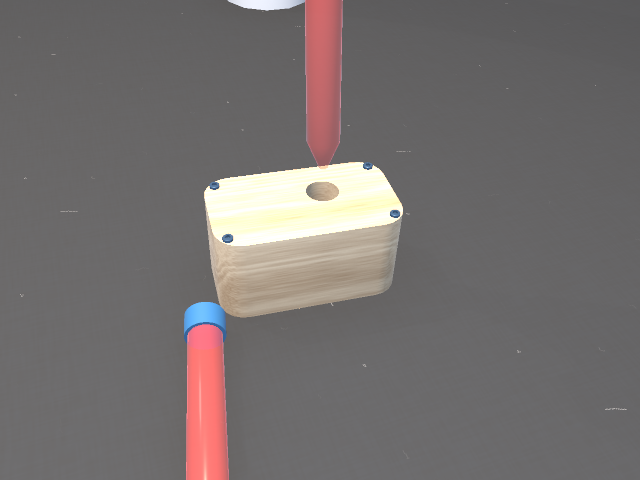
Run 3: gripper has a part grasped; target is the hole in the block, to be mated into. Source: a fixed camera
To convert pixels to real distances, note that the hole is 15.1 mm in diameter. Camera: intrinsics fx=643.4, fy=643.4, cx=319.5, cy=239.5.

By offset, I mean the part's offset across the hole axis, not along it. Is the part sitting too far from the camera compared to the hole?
Yes
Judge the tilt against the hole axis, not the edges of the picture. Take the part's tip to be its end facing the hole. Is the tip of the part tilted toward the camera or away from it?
toward
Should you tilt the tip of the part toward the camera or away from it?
away
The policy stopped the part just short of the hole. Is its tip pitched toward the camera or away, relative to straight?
Its tip is pitched toward the camera.
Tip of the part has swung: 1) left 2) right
2
